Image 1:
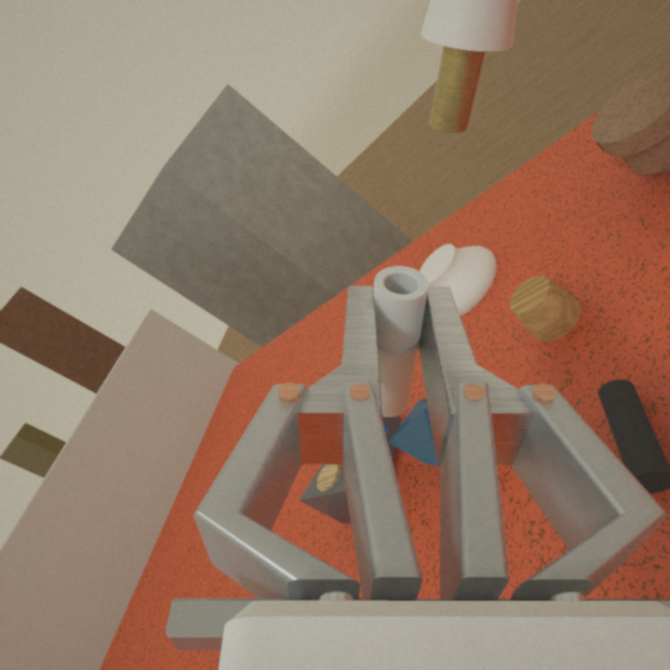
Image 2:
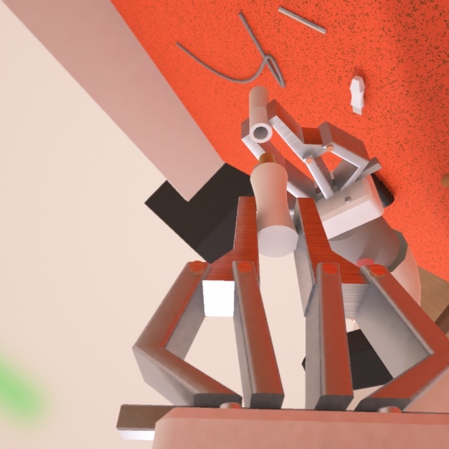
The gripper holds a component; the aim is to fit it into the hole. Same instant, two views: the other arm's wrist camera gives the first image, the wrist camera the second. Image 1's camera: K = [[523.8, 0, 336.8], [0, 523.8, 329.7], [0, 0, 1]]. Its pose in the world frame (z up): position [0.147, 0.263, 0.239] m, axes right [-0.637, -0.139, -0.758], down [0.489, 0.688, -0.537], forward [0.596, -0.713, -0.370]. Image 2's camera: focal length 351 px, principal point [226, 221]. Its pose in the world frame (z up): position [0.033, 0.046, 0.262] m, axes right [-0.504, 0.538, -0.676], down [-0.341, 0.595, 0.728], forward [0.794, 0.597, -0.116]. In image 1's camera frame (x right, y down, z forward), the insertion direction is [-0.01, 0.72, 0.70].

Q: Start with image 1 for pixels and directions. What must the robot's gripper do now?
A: Swing the component's back end 3° left and 3° towards the camera, pivoting on its tip. Shift the component 5.9 mm left and 7.3 mm towards the camera. Then push it straight in.
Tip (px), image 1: [448, 126]
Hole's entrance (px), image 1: [401, 282]
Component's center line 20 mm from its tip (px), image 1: [470, 21]
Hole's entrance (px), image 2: [260, 133]
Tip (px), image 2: [266, 159]
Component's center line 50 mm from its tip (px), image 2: [274, 224]
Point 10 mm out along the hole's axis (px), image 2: [261, 142]
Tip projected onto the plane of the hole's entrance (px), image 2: [264, 119]
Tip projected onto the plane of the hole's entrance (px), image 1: [425, 268]

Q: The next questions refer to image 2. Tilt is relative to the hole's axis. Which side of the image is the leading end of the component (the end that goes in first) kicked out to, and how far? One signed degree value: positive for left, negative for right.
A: 2°

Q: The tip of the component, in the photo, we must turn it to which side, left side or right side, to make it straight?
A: right

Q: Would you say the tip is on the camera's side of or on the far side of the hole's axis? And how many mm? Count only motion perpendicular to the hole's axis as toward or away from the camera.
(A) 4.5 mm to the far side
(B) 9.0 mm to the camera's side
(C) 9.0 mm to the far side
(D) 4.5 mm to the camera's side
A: B

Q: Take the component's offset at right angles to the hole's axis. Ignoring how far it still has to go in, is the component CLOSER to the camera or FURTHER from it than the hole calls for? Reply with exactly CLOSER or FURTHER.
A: CLOSER
